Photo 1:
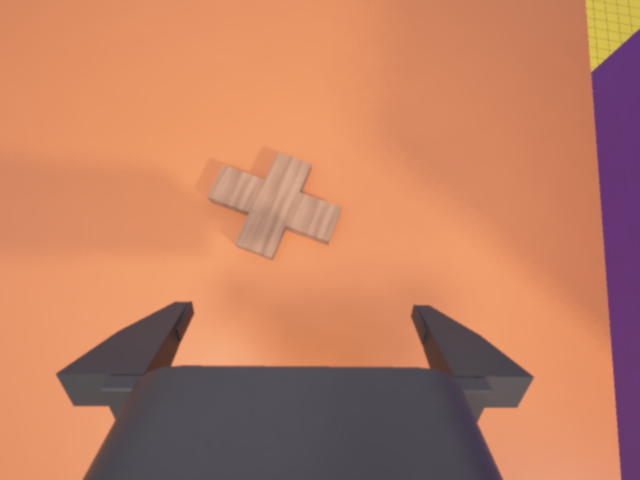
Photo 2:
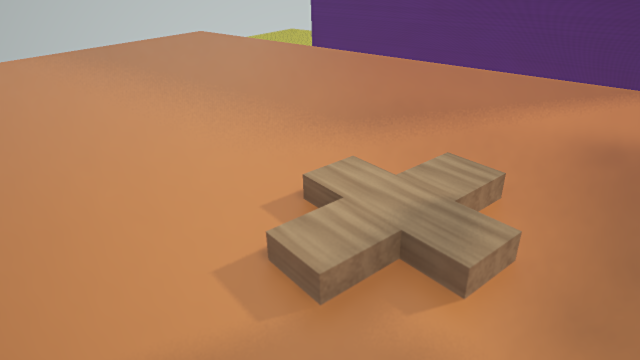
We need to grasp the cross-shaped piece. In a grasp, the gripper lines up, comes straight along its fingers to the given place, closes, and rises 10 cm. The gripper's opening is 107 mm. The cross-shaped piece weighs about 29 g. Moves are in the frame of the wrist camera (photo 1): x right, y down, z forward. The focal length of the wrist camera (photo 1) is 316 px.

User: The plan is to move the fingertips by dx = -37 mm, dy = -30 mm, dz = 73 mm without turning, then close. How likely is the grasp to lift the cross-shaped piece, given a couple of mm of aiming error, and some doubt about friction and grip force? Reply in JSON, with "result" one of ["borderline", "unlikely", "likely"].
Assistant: {"result": "borderline"}

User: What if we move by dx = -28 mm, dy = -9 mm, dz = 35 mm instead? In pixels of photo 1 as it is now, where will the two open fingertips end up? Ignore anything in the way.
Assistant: (169, 279) and (348, 282)
